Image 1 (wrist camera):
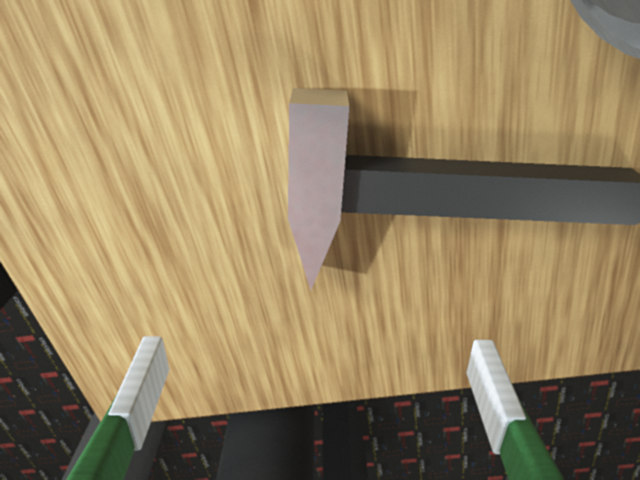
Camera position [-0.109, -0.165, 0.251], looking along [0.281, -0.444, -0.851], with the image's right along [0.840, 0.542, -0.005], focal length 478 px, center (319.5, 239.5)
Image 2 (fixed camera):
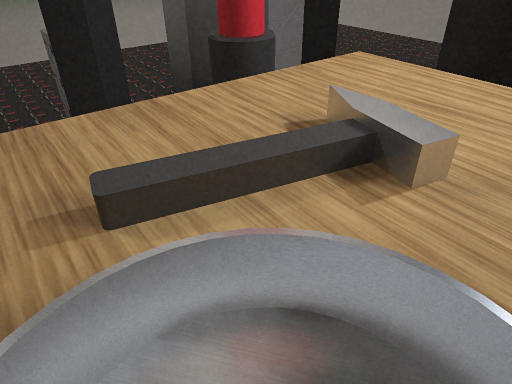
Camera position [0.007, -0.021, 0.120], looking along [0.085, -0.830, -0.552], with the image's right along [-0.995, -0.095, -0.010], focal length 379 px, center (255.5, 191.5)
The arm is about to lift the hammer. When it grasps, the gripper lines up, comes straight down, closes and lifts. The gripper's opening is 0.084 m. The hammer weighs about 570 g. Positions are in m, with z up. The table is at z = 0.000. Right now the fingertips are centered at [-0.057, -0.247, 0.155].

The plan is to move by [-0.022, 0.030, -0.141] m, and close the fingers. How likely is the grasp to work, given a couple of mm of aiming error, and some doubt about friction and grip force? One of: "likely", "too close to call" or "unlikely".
too close to call

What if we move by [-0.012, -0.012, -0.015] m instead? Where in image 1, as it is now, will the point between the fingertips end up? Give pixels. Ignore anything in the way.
[264, 327]

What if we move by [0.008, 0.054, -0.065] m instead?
[421, 133]

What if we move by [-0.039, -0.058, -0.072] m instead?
[172, 279]

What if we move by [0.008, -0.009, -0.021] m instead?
[325, 335]

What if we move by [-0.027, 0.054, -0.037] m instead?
[342, 101]

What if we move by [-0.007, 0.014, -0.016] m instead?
[323, 275]

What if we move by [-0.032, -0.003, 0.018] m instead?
[193, 364]
